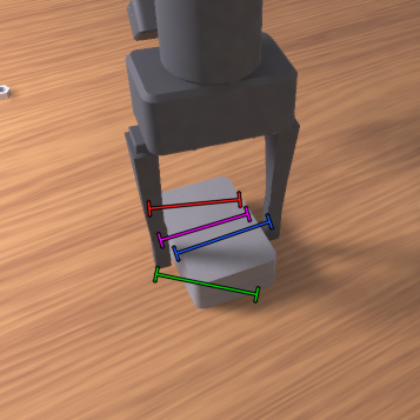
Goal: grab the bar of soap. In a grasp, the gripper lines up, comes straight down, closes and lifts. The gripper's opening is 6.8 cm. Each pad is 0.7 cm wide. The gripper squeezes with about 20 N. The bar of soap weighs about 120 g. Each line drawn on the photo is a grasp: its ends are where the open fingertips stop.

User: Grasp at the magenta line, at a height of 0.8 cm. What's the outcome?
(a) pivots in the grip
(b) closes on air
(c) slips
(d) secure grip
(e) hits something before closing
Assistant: d
